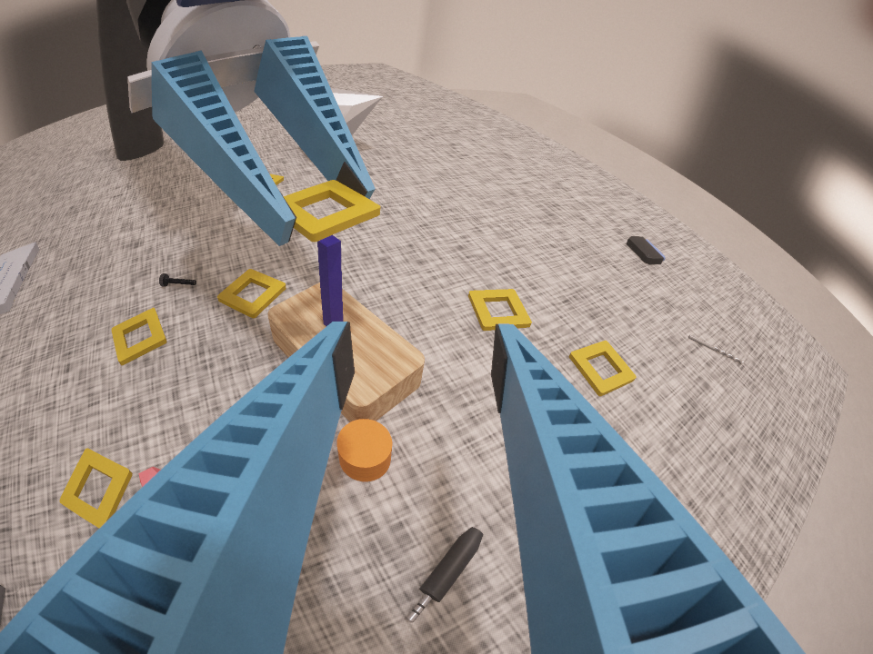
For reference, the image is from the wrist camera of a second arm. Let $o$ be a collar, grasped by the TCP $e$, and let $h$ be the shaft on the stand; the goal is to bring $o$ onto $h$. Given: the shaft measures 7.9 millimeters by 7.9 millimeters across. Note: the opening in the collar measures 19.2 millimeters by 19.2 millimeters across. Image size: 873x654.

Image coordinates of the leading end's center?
(324, 211)
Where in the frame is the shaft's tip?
(329, 239)
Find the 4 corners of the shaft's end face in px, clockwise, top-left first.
(318, 238), (330, 233), (339, 239), (327, 245)
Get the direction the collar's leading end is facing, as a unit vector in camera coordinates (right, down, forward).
[-0.13, 0.70, 0.70]
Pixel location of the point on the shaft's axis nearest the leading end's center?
(328, 211)
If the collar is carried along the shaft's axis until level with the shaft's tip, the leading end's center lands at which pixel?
(325, 240)
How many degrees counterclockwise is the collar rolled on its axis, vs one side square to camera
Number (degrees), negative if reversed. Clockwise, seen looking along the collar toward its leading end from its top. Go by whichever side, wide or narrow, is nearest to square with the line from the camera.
34
